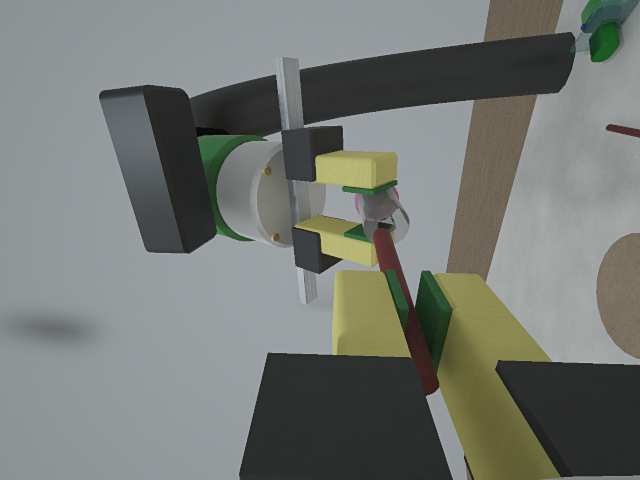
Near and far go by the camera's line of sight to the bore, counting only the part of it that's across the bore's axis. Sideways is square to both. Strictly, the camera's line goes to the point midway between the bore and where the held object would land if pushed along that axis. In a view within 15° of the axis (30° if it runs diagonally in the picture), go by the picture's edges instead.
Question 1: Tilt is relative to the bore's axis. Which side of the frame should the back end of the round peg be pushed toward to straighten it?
Right
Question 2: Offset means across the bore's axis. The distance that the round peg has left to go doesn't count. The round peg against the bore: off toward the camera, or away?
toward the camera
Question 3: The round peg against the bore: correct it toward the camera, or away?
away
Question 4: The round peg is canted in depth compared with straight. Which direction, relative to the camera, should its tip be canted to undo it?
Away from the camera
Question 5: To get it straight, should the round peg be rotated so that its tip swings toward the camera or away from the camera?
Away from the camera
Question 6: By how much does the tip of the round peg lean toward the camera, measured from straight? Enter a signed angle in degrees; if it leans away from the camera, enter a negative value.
3°
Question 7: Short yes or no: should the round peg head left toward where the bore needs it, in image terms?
No
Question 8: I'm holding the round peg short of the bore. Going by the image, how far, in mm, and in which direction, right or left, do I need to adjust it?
2.9 mm, right
